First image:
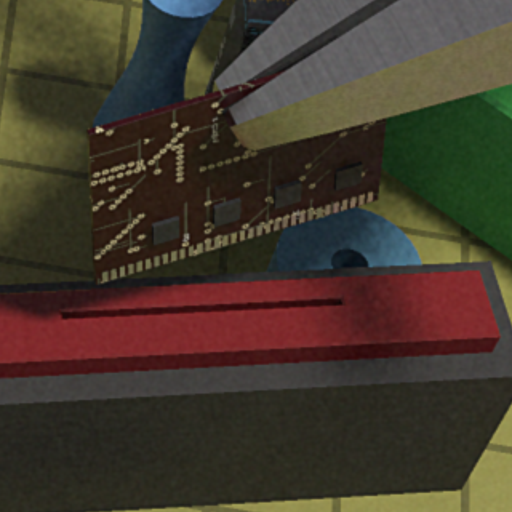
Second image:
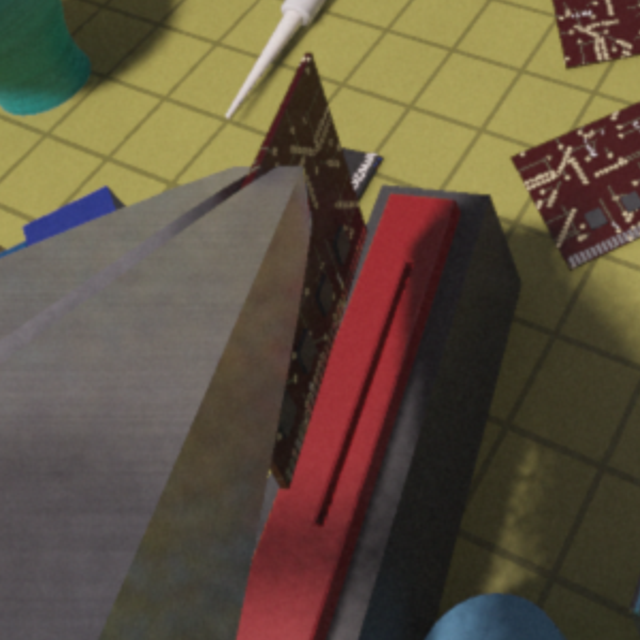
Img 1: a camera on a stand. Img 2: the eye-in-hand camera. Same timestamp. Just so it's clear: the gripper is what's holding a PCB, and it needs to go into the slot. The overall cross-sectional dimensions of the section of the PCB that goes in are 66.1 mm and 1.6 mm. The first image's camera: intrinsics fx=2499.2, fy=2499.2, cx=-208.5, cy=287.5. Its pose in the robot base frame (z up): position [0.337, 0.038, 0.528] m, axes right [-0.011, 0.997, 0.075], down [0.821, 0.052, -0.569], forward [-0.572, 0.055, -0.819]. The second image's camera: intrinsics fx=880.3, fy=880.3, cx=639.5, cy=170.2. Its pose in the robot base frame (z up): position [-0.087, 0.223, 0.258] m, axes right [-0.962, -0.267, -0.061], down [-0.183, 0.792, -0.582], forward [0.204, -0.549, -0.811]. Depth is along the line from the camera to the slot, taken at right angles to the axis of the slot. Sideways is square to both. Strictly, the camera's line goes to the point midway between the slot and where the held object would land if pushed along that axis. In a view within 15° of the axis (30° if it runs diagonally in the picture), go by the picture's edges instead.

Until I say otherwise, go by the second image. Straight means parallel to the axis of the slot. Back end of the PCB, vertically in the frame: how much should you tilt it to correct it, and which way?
11°, down

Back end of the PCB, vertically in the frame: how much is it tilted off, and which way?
11°, up

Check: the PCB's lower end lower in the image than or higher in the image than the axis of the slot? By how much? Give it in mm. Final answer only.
lower, 2.2 mm

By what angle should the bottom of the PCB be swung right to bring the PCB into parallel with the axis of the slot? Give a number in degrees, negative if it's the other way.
3

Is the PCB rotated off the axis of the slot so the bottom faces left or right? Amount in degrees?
left, 3°

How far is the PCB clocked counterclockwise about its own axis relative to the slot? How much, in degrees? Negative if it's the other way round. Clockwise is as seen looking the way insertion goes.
9
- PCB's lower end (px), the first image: (236, 240)
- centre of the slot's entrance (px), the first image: (203, 307)
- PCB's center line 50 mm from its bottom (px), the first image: (240, 97)
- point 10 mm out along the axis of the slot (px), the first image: (212, 282)
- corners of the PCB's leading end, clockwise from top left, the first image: (99, 278), (370, 196), (372, 202), (101, 283)
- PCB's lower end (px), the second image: (330, 344)
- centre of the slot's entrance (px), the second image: (367, 380)
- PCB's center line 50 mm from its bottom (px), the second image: (262, 177)
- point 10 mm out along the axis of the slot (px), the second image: (354, 364)
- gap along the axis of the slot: 25.4 mm
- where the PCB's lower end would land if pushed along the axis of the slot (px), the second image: (367, 389)
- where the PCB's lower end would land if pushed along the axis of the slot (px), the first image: (212, 304)
